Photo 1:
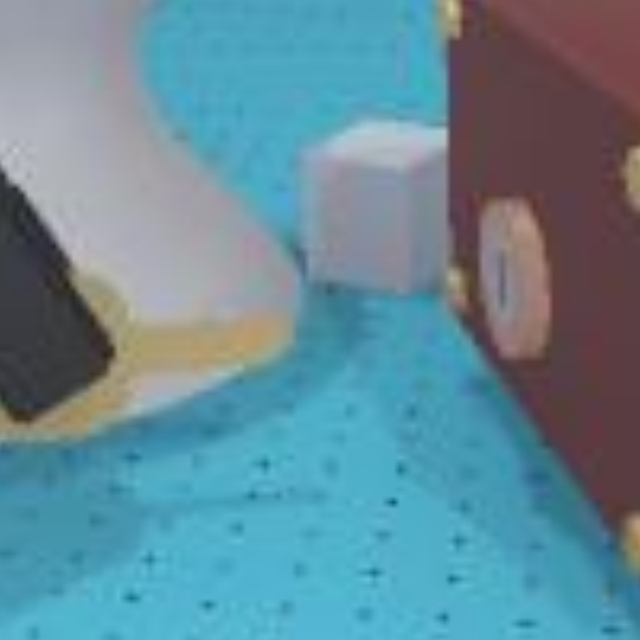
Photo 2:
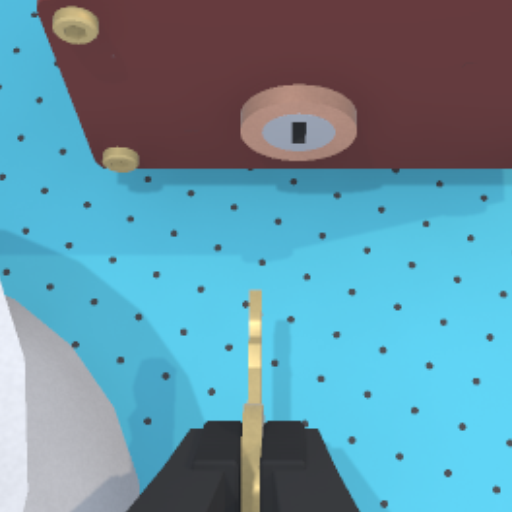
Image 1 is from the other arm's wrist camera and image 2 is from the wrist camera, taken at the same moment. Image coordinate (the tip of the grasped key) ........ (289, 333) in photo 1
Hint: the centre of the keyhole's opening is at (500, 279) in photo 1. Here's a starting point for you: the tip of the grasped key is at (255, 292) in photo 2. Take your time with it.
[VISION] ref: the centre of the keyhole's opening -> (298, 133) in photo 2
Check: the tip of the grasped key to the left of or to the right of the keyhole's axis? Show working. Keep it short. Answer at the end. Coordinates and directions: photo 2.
Leading end at (255, 292), keyhole at (298, 133)
Gap along the axis ≈ 27.6 mm
Pushed straight in, it lands at (257, 154)
Its miss has a component of 41.2 px to the left
Scale that way ≈ 5.43 px/mm
Offset = 41.2 / 5.43 = 7.6 mm
=> left
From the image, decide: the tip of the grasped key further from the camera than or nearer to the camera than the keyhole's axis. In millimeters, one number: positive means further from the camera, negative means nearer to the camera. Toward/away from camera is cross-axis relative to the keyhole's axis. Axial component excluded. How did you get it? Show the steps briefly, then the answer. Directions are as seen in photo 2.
Photo 2: leading end at (255, 292), keyhole at (298, 133)
Photo 1: leading end at (289, 333), keyhole at (500, 279)
Let g be the gap along the axis, d the offset away from photo 2's camera, and s the offset to the right in photo 2
s ≈ -7.6 mm
In photo 2 it looks 27.9 mm out along the axis: 0.87 g + 0.49 d + 0.01 s = 27.9
In photo 1 it looks 4.6 mm across the axis (down is positive): 0.93 d + 0.38 s = 4.6
Solving: g = 27.6 mm, d = 8.1 mm
=> 8.1
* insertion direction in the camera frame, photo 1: [0.99, -0.08, 0.11]
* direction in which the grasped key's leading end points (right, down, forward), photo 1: [0.99, -0.08, 0.11]
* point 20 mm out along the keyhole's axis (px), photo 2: (299, 235)
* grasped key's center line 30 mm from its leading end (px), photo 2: (254, 456)
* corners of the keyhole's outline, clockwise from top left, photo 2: (291, 122), (306, 122), (305, 143), (291, 143)
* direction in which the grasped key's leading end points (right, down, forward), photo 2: [0.00, -0.96, 0.30]
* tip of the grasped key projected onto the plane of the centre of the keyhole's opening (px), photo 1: (485, 314)
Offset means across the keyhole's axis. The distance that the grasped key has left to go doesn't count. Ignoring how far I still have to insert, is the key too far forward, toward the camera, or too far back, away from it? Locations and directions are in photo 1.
It's too far back.
